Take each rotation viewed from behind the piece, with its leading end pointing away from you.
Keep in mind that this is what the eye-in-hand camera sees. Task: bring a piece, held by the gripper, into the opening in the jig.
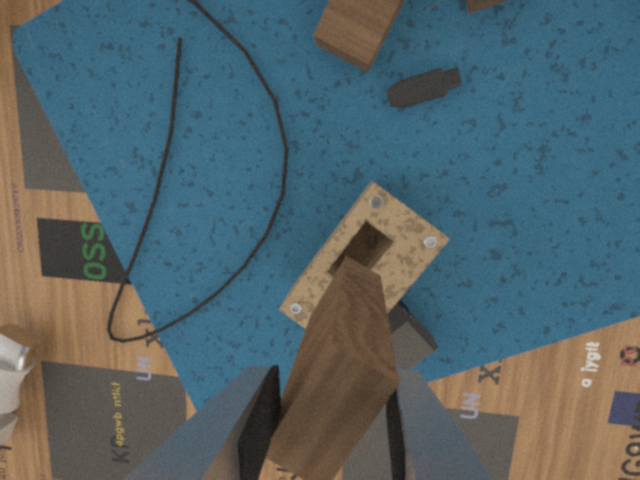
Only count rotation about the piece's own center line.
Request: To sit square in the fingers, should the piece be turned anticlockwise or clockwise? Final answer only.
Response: anticlockwise
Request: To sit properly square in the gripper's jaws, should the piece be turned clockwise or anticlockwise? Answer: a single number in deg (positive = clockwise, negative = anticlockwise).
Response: -31
